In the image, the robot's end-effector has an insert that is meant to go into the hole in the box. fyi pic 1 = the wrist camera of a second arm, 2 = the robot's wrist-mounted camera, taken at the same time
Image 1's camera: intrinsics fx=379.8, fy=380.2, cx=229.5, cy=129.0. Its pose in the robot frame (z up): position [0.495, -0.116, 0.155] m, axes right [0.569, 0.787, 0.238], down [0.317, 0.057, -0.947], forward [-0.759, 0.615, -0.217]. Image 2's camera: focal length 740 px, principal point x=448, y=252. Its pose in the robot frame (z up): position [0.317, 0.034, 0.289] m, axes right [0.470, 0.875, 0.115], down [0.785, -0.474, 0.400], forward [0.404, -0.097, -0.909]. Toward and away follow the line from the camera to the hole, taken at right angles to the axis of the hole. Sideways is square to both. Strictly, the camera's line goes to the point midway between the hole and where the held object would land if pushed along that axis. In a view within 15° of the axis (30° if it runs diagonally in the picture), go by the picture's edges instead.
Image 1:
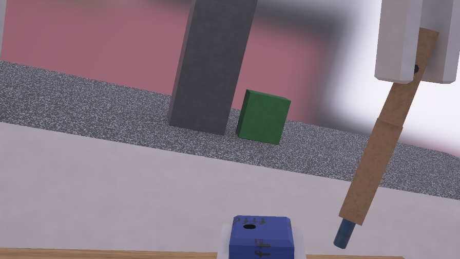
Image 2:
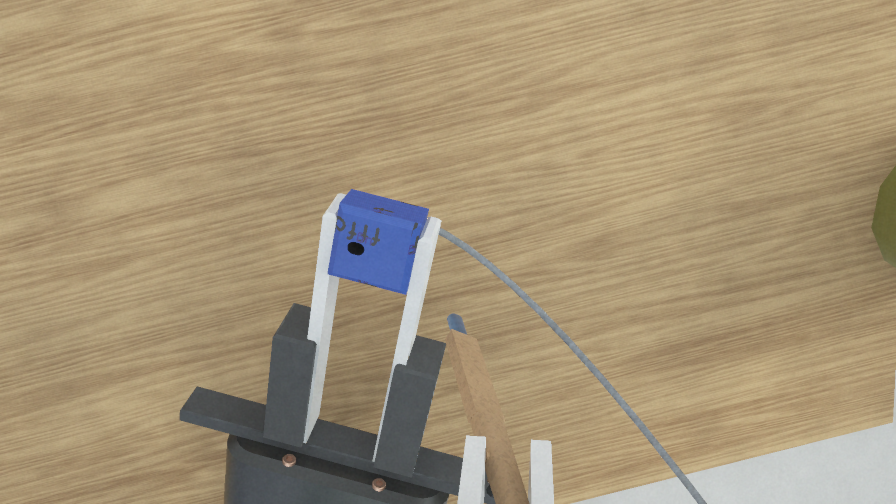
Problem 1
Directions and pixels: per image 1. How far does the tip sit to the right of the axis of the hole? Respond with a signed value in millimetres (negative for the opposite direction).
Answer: 34.8

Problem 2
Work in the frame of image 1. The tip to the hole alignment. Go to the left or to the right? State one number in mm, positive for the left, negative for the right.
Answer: 34.8

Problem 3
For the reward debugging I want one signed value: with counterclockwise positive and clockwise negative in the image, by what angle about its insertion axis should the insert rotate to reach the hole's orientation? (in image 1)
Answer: 16°

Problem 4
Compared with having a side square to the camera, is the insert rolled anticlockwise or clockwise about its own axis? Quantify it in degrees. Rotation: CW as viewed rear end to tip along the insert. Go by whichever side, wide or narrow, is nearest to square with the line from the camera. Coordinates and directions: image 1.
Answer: Hard to tell from this view: probably between 17° clockwise and 18° anticlockwise. A closer look or another angle would help.

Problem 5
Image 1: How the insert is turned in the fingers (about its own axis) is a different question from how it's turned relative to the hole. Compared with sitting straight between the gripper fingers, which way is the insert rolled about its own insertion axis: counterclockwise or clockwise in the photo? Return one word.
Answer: clockwise

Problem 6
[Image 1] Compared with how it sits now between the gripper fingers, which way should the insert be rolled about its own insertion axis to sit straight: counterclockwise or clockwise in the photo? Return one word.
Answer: counterclockwise

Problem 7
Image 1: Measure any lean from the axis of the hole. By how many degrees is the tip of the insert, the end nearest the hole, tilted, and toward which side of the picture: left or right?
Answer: 17° to the left

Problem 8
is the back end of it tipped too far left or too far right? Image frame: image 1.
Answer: right

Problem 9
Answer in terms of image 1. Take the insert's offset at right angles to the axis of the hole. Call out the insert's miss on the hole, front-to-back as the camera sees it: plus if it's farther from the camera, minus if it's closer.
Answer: -11.1 mm

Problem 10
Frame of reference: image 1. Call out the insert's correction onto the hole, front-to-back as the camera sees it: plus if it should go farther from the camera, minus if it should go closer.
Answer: +11.1 mm

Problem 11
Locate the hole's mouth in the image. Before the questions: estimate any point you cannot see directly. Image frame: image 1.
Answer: x=249, y=226

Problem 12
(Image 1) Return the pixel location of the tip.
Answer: x=339, y=245

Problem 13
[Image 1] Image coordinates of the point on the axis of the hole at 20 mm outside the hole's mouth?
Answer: x=249, y=181

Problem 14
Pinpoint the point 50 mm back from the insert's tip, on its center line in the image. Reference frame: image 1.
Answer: x=391, y=119

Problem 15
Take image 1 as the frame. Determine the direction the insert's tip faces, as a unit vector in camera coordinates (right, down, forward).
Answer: [-0.28, 0.93, 0.25]

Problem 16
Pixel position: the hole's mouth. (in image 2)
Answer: x=355, y=248

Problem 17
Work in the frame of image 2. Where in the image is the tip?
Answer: x=454, y=318

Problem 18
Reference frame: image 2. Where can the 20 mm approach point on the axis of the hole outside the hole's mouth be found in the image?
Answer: x=337, y=275

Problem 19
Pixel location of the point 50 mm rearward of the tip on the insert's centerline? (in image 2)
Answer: x=487, y=424

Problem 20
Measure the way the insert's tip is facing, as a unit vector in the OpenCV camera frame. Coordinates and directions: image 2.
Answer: [-0.15, -0.43, 0.89]

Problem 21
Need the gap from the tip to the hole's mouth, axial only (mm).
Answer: 0.8 mm

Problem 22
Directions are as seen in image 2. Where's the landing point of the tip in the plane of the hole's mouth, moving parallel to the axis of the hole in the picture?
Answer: x=454, y=317

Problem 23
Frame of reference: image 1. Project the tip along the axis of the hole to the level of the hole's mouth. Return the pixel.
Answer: x=339, y=247
